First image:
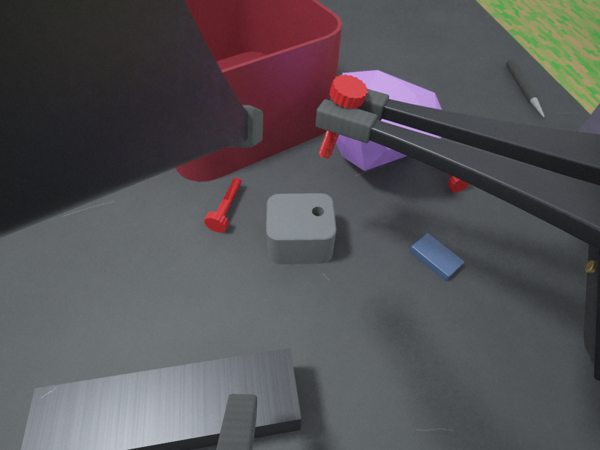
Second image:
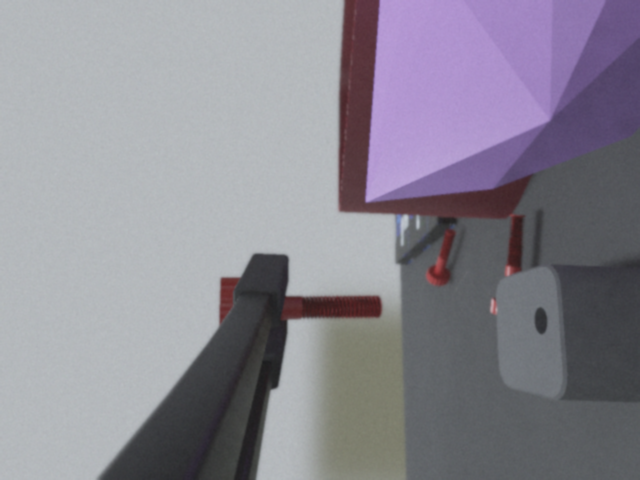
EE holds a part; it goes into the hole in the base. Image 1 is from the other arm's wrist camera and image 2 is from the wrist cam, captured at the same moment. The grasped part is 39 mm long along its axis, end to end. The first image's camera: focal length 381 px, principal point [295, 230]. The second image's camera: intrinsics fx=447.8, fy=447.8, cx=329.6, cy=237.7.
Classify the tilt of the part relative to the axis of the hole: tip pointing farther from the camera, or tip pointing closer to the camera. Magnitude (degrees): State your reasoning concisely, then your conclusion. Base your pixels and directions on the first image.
Tip at [324, 154]
30 mm back along its center line: [343, 104]
If it were straight, that would be at [329, 100]
The difference has a component of 1.4 px closer to the camera
At about 1.49 px/mm, that's 1.4 / 1.49 = 0.9 mm
Its rear end leans asin(0.9 / 30) = 2° that way, so its tip points farther from the camera
Answer: 2° farther
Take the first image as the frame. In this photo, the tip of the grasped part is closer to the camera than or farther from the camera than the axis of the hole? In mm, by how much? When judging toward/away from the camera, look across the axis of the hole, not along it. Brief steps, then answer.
The first image: tip at [324, 154], hole at [317, 211]
The second image: tip at [378, 306], hole at [540, 320]
Let g be the gap along the axis, d the offset away from the first image's camera, and s the offset to the right in the first image
s ≈ 1.1 mm
In the first image it looks 27.5 mm out along the axis: 0.62 g + 0.78 d = 27.5
In the second image it looks 36.7 mm out along the axis: 0.9 g - 0.03 d - 0.44 s = 36.7
Solving: g = 41.4 mm, d = 2.4 mm
Answer: 2.4 mm farther
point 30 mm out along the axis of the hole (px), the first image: [320, 174]
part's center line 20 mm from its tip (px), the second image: [299, 307]
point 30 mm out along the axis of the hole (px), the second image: [423, 316]
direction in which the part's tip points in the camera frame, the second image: [0.97, 0.02, 0.22]
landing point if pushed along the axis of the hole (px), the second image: [542, 312]
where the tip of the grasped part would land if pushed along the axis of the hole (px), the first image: [320, 208]
